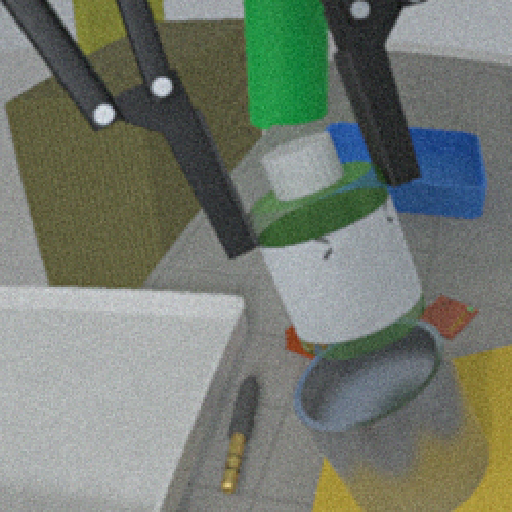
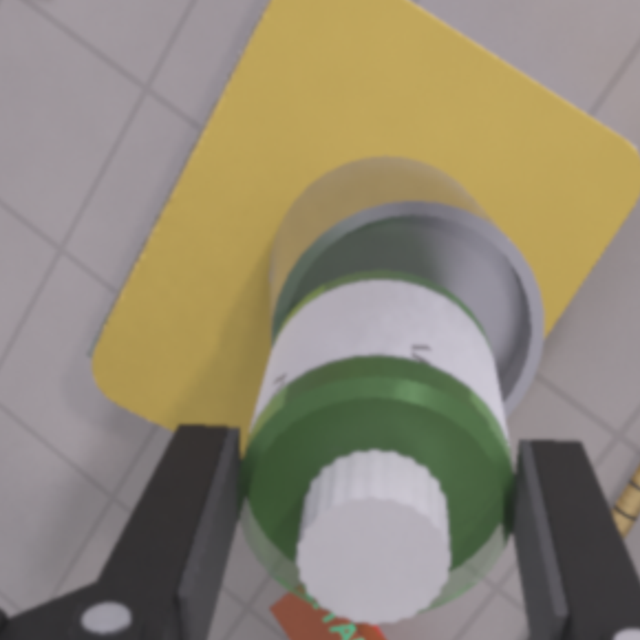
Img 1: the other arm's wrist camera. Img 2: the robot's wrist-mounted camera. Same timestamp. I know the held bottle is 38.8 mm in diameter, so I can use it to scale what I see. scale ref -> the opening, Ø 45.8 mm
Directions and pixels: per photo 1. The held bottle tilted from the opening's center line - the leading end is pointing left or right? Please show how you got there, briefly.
Leading end at [365, 326]
50 mm back along its center line: [305, 173]
If it were straight, that would be at [288, 185]
The difference has a component of 20.7 px right
At about 3.76 px/mm, that's 20.7 / 3.76 = 5.5 mm
Its rear end leans asin(5.5 / 50) = 6° that way, so its leading end points left
So: Left

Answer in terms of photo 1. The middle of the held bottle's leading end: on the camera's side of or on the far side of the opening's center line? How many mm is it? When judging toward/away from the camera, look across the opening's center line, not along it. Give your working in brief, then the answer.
Photo 1: leading end at [365, 326], opening at [366, 370]
Photo 2: leading end at [381, 373], opening at [408, 338]
Let g be the gap along the axis, d the offset away from photo 1's camera, and s the offset to the right in photo 1
s ≈ 6.0 mm
In photo 1 it looks 11.7 mm out along the axis: 0.83 g + 0.55 d - 0.01 s = 11.7
In photo 2 it looks 3.9 mm out along the axis: 0.34 g + 0.83 d - 0.43 s = 3.9
Solving: g = 12.3 mm, d = 2.7 mm
So: 2.7 mm to the far side

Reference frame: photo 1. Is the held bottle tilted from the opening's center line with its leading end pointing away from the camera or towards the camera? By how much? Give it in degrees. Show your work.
If it were straight, the held bottle would be seen about 60° from end-on
It's seen about 64° from end-on
Its rear end leans 64 - 60 = 4° away from the camera, so its leading end points towards the camera
So: 4° towards
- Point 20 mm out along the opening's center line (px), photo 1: [338, 320]
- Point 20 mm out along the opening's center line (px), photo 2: [423, 377]
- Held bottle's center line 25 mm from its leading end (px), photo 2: [378, 439]
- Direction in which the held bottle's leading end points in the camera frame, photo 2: [0.05, -0.47, 0.88]
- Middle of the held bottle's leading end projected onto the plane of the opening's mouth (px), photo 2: [374, 349]
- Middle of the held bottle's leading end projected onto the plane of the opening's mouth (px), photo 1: [381, 357]

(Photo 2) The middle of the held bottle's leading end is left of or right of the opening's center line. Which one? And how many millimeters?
6.5 mm left

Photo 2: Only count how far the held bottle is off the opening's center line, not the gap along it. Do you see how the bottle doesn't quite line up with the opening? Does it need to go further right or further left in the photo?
It needs to go further right.
